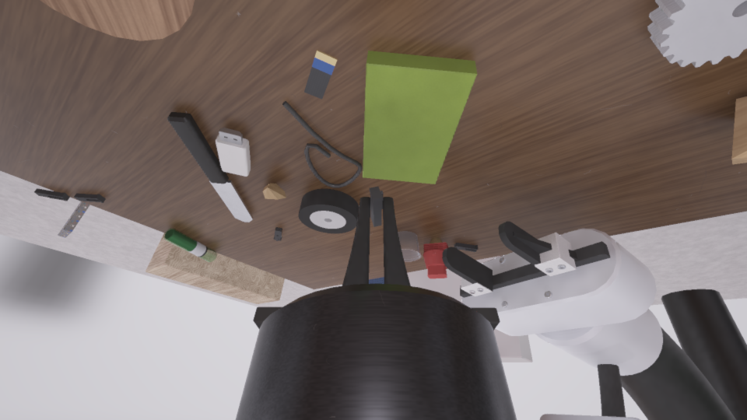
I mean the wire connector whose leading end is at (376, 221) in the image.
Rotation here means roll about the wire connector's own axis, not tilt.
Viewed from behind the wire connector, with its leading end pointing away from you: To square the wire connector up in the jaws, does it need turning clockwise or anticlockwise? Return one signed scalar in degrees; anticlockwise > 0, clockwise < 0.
-15
